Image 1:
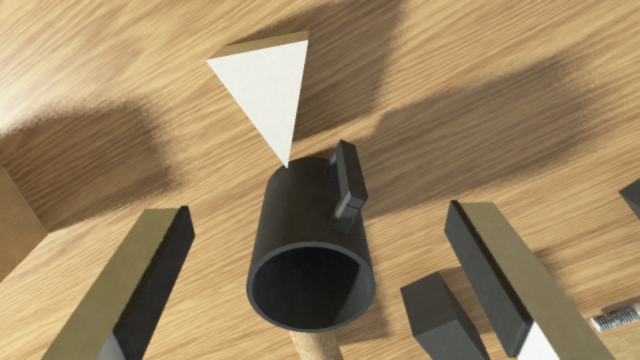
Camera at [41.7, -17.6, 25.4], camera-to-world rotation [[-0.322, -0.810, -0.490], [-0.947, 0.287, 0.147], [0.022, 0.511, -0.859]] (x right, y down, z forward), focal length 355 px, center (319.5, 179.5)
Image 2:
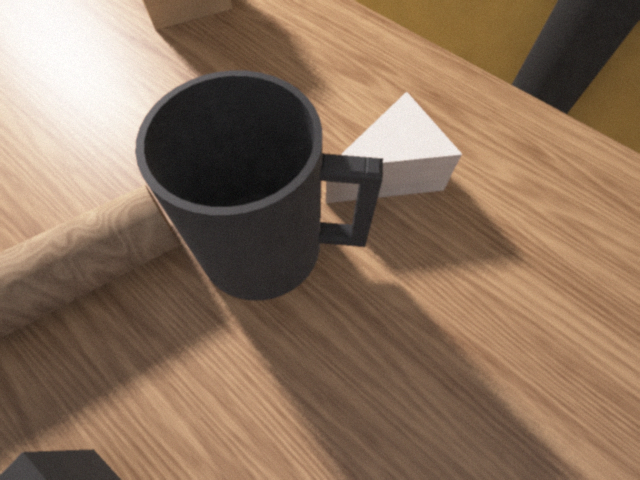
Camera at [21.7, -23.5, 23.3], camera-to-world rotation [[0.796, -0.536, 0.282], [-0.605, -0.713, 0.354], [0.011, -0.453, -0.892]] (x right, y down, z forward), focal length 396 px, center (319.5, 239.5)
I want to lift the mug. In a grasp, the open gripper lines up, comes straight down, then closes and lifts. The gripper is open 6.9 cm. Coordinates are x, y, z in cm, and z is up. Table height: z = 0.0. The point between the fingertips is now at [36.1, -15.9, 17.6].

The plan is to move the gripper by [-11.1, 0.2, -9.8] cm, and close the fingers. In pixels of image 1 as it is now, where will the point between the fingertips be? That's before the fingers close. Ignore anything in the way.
[367, 256]

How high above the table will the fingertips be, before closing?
7.8 cm

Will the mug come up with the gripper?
Yes

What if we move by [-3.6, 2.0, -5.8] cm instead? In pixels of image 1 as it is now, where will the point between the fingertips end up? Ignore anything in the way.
[302, 213]

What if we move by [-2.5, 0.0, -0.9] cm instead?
[344, 260]
